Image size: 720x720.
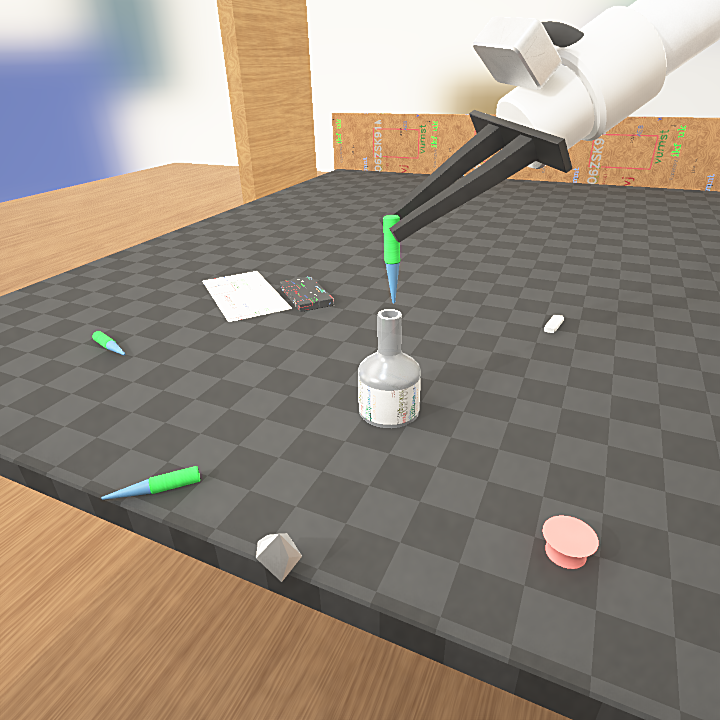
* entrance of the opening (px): (389, 314)
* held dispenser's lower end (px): (393, 302)
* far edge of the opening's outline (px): (389, 310)
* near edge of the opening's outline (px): (389, 317)
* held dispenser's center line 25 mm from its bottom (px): (392, 273)
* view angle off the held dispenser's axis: 71 degrees
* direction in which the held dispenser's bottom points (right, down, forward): [0.06, 0.90, 0.42]
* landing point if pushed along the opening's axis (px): (393, 314)

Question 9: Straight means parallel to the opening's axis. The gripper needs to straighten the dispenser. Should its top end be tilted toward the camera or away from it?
toward

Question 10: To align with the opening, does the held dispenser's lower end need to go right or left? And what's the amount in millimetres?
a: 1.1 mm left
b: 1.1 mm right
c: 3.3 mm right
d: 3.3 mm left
d

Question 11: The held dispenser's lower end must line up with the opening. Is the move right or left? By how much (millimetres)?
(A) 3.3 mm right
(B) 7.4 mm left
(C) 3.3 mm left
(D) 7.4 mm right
C
